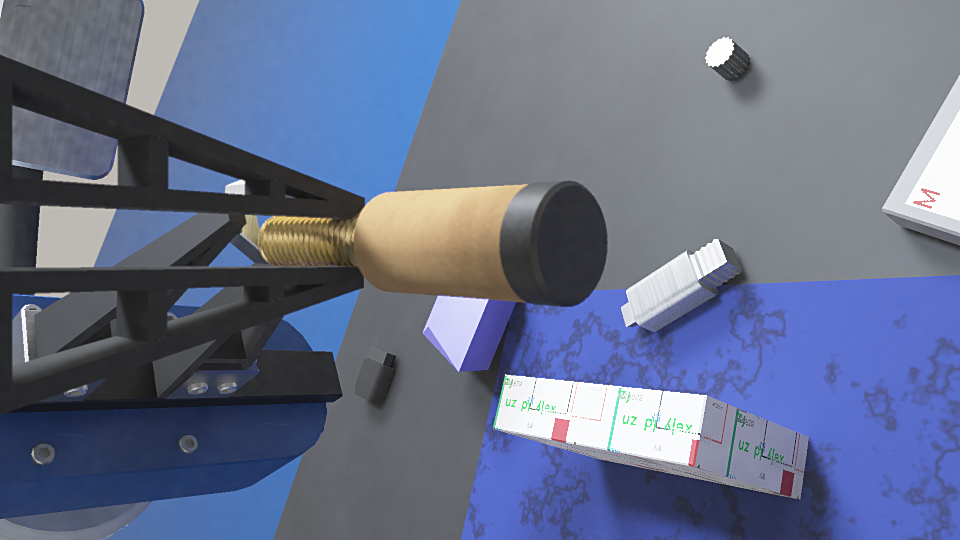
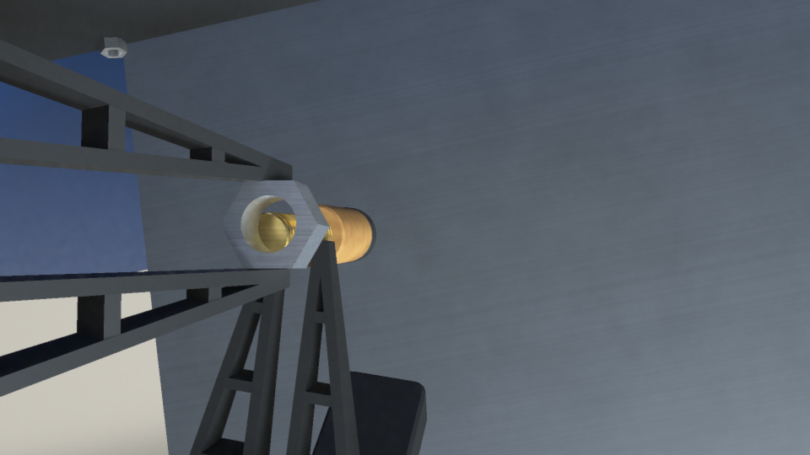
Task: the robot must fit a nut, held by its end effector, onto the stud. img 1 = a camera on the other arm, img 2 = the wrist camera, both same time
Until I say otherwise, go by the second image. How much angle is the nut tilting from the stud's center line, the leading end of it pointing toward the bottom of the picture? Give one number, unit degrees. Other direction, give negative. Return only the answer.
3

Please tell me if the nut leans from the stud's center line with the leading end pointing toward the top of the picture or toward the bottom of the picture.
Down

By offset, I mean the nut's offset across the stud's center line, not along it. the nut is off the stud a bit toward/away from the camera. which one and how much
toward, 5 mm

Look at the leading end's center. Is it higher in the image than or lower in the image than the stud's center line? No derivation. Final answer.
Higher

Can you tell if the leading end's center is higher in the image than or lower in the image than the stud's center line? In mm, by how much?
2 mm higher
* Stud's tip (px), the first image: [280, 241]
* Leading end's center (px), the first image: [282, 216]
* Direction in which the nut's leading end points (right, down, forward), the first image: [0.69, 0.04, -0.73]
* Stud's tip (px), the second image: [265, 236]
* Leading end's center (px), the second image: [284, 227]
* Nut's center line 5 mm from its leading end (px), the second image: [275, 225]
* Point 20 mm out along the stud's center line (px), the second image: [221, 237]
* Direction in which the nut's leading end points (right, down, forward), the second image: [0.16, 0.06, 0.99]
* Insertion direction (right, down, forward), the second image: [0.17, 0.01, 0.98]
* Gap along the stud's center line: 3 mm
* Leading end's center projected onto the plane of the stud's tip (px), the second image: [289, 227]
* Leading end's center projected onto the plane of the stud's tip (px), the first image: [291, 215]
